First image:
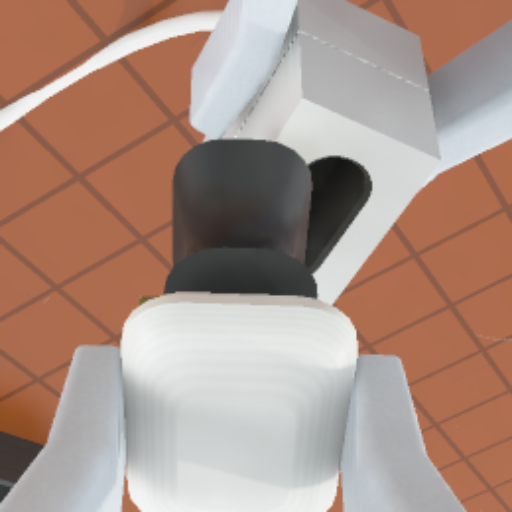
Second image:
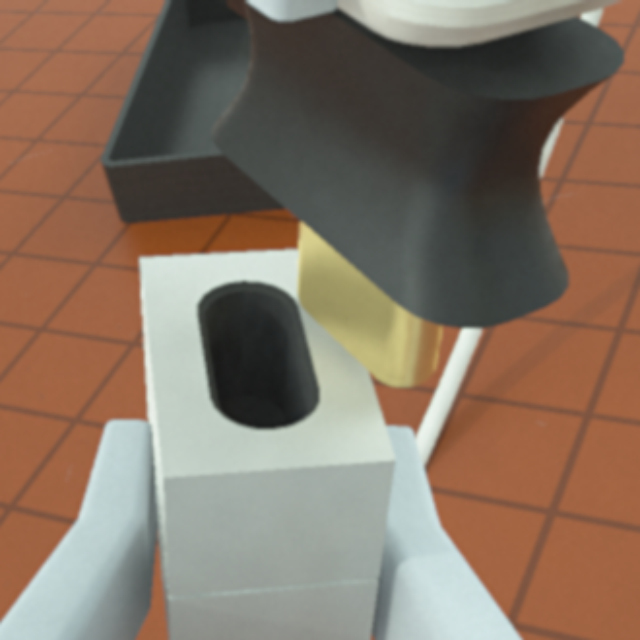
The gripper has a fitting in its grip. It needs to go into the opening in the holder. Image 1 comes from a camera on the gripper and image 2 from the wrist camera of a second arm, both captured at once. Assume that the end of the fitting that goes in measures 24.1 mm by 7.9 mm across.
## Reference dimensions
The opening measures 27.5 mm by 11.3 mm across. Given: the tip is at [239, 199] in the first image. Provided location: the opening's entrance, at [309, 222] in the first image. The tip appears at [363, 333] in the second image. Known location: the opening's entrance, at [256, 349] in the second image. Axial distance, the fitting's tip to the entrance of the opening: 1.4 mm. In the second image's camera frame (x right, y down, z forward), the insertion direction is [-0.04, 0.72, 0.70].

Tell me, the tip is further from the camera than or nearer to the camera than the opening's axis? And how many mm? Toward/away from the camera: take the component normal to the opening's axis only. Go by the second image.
Further, 2.9 mm
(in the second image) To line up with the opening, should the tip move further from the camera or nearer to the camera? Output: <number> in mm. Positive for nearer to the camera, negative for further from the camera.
2.9
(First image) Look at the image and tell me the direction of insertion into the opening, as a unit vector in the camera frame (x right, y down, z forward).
[0.02, -0.74, 0.68]
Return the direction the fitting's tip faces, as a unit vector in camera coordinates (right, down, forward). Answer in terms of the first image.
[0.02, -0.74, 0.68]
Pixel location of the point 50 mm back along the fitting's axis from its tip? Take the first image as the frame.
[235, 417]
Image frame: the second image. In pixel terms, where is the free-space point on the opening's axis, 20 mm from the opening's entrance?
[259, 209]
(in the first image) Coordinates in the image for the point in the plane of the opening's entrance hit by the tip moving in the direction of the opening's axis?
[239, 194]
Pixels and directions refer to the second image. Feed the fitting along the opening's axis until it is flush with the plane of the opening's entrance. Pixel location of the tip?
[362, 342]
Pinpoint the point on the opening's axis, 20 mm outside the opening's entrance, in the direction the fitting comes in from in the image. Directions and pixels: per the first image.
[312, 299]
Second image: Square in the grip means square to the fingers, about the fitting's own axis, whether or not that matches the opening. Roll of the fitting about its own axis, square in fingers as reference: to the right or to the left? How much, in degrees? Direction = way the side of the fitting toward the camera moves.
0.0 degrees
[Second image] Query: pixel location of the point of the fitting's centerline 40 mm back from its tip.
[396, 17]
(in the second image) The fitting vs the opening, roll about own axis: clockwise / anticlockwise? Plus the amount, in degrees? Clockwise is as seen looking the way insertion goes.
Anticlockwise, 24.5 degrees
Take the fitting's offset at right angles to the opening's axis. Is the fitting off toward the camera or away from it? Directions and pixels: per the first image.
toward
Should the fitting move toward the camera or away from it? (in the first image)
away
